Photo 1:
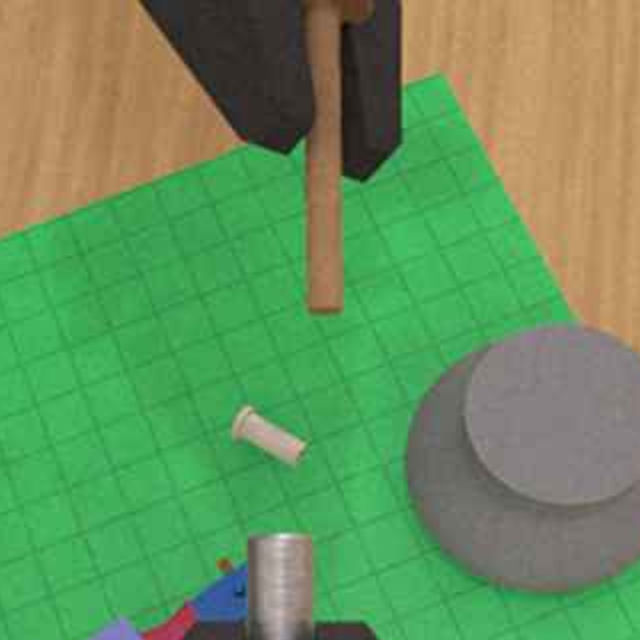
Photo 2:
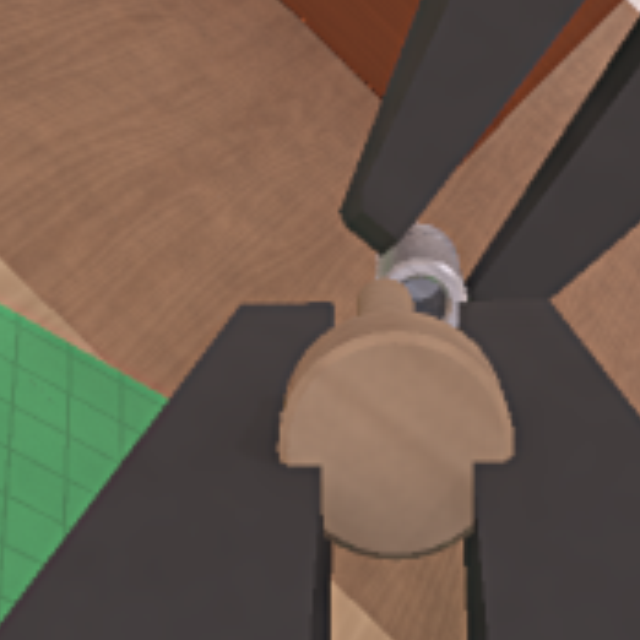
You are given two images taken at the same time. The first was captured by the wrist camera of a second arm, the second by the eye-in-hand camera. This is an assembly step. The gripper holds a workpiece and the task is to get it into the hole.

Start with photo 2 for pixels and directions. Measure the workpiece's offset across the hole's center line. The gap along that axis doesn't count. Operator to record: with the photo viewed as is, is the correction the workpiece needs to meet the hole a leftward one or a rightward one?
Rightward
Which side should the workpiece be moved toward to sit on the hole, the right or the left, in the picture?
right
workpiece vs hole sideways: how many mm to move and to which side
3 mm, right
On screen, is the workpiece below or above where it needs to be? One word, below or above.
above
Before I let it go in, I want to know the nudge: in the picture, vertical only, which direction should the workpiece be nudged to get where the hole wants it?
Down
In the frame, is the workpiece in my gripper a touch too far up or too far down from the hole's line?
up
